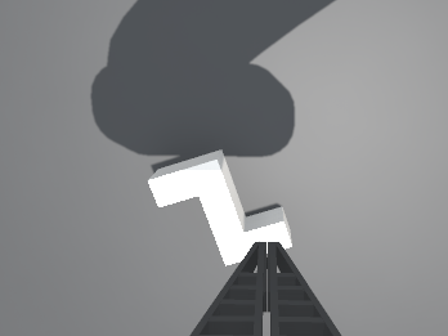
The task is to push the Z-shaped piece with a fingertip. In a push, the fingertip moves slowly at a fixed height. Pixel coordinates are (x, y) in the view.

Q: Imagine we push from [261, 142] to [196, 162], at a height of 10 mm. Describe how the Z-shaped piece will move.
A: It slides, and turns counterclockwise by about 25° (seen from above).
